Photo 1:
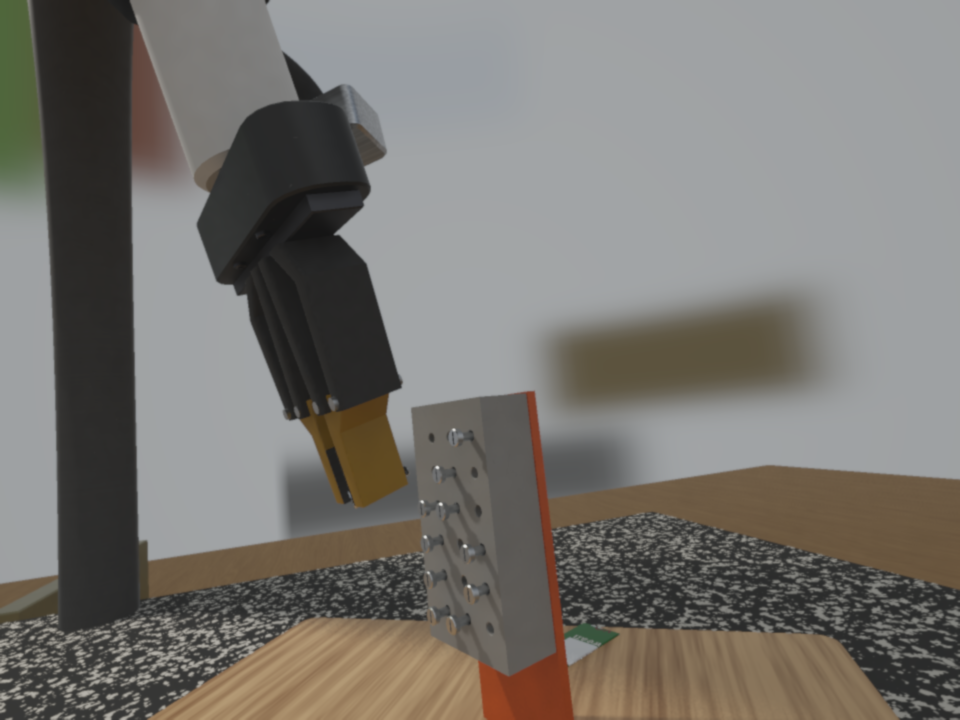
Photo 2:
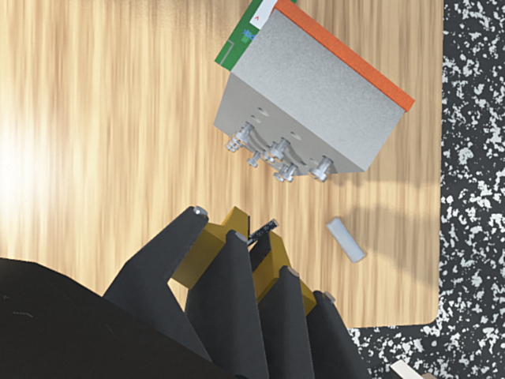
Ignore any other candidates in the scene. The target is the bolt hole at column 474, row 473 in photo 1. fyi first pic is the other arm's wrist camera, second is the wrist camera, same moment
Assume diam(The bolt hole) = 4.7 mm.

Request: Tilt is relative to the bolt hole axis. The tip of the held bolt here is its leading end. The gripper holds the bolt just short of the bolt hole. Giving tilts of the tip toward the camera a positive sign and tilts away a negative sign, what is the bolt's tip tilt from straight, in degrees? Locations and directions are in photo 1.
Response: +19°
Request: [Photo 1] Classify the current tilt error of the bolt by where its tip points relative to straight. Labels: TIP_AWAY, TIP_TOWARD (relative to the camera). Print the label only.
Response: TIP_TOWARD
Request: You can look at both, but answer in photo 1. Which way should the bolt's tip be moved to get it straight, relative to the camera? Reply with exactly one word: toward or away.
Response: away
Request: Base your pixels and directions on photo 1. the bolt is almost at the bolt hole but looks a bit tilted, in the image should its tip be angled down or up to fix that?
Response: its tip should be angled down.
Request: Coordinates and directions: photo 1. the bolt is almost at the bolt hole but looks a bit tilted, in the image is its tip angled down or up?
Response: its tip is angled up.
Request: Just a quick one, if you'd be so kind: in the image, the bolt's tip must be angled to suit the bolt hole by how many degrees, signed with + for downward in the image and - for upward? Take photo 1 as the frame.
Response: +18°
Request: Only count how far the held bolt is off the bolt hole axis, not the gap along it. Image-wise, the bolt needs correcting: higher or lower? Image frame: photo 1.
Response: Lower
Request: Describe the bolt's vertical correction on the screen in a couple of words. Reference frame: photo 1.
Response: Move it down
